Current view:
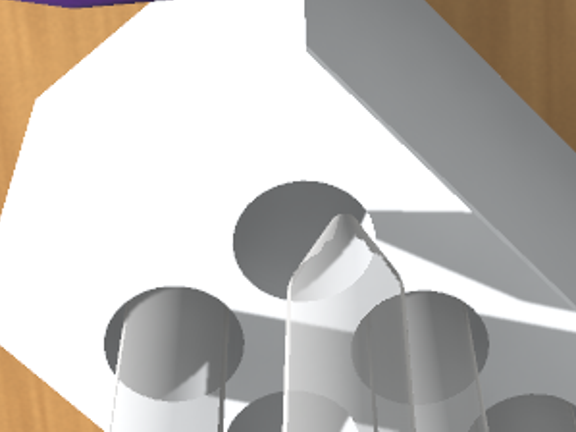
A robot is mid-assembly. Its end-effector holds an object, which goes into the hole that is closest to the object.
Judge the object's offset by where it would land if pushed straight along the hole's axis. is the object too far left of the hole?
no

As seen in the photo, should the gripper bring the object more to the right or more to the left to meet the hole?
It should bring it more to the left.

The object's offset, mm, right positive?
4.4 mm

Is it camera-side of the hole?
Yes.

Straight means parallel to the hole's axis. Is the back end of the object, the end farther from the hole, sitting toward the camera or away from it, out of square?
Away from it

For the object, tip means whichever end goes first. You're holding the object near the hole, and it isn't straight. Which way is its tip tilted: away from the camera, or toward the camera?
toward

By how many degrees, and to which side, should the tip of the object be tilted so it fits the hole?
2° to the left

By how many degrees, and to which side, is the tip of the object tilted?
2° to the right
